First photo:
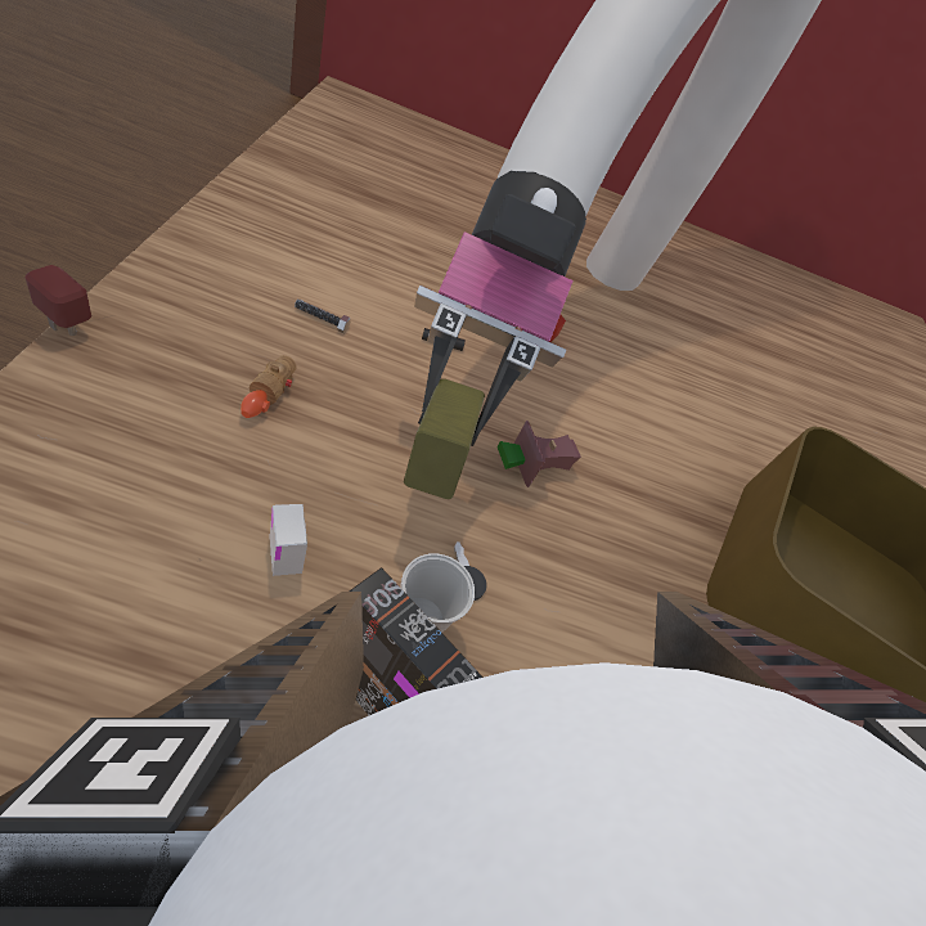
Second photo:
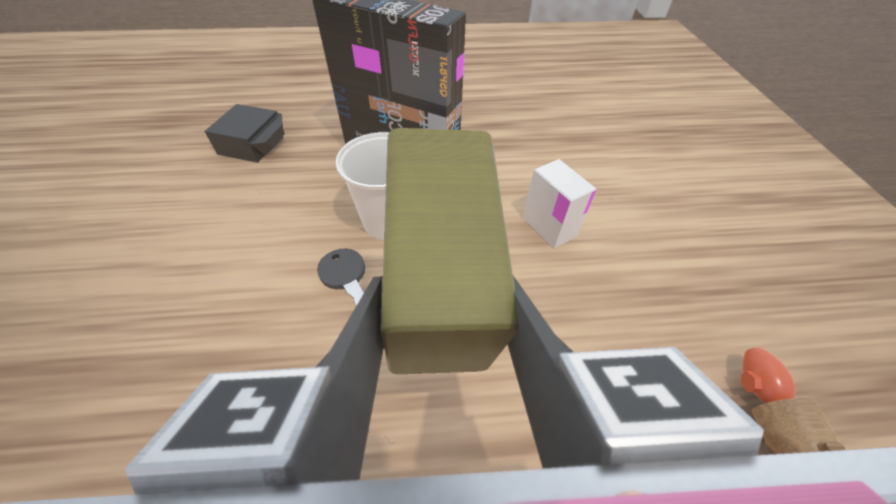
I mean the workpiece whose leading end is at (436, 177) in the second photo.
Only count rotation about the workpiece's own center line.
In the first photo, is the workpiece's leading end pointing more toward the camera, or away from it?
toward
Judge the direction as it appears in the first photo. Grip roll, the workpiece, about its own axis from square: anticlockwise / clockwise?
anticlockwise
